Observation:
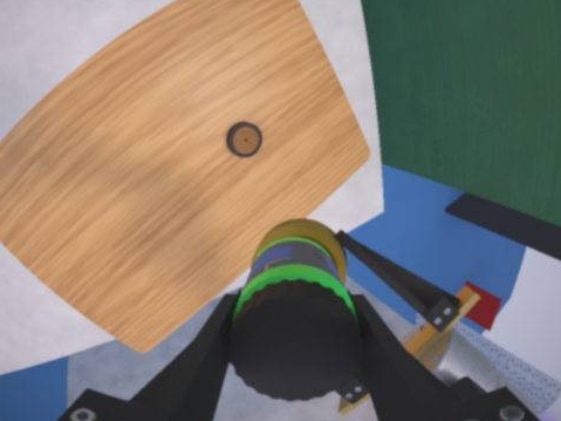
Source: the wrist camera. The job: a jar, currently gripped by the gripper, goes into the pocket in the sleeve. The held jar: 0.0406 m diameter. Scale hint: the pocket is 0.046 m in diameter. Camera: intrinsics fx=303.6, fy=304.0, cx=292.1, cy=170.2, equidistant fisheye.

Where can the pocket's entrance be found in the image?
(297, 274)
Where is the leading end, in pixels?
(293, 276)
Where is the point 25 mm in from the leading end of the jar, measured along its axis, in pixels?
(293, 297)
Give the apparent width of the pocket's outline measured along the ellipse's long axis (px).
80 px
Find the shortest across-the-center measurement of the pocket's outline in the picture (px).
74 px
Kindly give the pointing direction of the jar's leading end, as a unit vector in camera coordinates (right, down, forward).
[-0.01, 0.00, 1.00]
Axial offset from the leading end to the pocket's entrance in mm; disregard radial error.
25.6 mm
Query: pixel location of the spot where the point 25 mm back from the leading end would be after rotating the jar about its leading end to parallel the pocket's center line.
(286, 297)
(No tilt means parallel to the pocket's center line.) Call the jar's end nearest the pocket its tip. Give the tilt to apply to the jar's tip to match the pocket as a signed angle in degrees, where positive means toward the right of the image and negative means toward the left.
+7°
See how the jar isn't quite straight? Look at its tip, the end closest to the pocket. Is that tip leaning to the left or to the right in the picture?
Left
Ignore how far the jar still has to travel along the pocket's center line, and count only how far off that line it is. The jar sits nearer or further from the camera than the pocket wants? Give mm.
Nearer, 7.3 mm.
